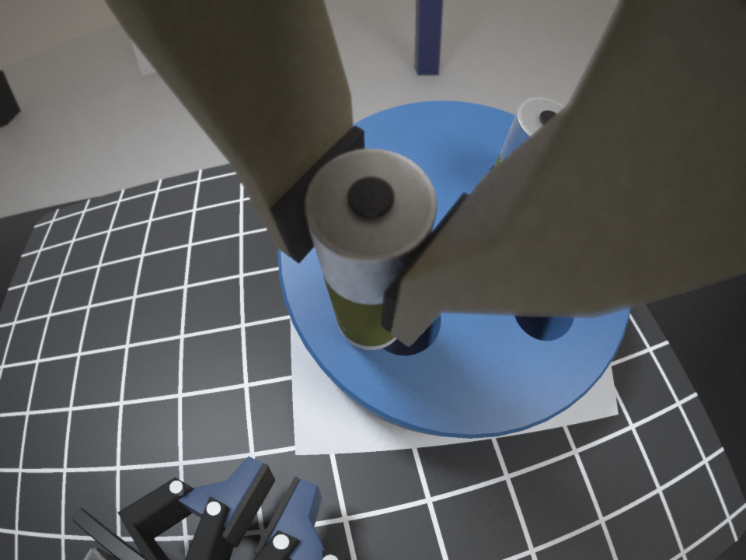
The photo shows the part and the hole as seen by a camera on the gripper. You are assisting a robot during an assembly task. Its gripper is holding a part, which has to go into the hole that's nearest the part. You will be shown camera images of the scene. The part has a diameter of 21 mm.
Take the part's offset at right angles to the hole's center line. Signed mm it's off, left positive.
10.5 mm
